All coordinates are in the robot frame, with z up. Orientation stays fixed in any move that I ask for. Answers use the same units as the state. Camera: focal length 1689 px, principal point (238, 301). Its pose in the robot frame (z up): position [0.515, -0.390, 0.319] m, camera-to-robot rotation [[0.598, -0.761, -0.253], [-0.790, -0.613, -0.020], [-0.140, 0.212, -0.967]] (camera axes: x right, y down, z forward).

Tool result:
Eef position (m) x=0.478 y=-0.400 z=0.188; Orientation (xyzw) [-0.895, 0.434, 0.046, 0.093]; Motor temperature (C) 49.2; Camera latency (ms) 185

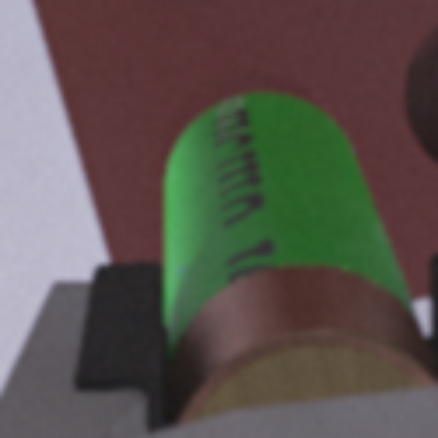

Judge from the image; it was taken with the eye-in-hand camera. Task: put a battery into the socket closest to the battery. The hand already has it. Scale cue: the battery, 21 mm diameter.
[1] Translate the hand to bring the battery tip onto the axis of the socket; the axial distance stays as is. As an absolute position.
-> x=0.478 y=-0.400 z=0.188
